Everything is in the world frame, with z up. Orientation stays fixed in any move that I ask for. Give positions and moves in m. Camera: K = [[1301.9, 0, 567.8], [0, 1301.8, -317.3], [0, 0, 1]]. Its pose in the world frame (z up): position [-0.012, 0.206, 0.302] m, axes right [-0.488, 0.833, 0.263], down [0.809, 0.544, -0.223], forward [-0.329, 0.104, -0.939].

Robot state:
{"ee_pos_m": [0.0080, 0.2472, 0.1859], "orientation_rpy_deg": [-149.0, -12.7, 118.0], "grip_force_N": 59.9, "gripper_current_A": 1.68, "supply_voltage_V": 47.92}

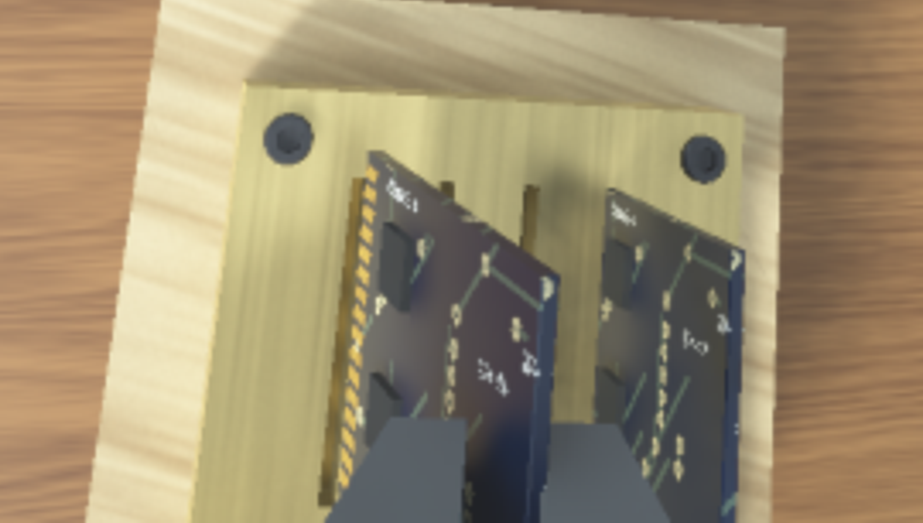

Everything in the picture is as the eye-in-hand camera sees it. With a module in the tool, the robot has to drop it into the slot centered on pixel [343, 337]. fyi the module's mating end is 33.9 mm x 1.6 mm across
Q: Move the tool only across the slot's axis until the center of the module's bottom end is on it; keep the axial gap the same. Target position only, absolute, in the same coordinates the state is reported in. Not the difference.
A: [0.0123, 0.2494, 0.1859]

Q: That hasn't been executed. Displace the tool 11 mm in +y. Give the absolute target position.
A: [0.0080, 0.2582, 0.1859]
